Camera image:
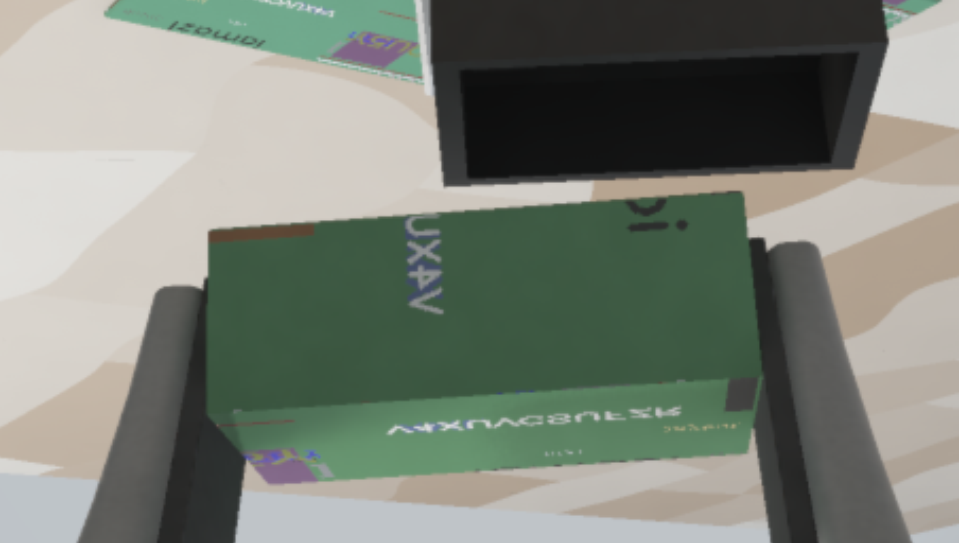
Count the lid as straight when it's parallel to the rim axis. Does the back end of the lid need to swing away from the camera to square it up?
No
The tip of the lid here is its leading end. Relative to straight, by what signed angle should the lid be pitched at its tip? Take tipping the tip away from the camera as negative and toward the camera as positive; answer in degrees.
-8°
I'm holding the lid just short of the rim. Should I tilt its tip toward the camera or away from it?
Away from the camera.
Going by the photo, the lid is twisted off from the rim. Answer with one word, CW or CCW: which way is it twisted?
CCW
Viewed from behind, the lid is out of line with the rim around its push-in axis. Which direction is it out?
Counterclockwise
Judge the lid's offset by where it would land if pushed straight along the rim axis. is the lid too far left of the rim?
yes
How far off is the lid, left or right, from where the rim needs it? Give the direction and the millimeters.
14.8 mm left
